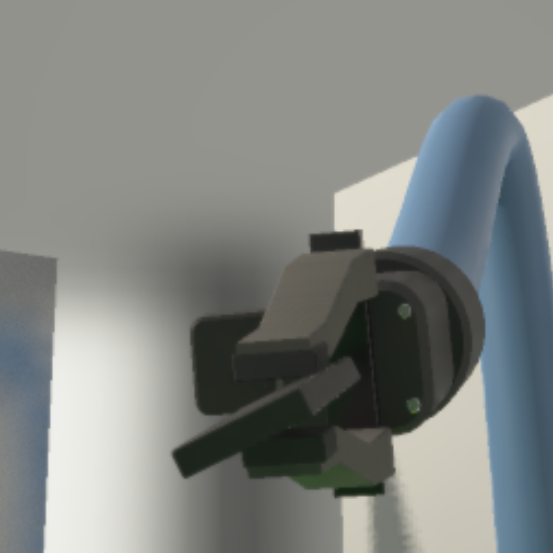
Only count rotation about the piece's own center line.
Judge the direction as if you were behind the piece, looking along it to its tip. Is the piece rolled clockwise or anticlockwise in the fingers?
clockwise
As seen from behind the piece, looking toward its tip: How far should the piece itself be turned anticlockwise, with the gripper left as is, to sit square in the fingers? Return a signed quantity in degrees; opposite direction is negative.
22
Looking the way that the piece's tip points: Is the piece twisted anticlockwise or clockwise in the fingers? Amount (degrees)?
clockwise, 22 deg
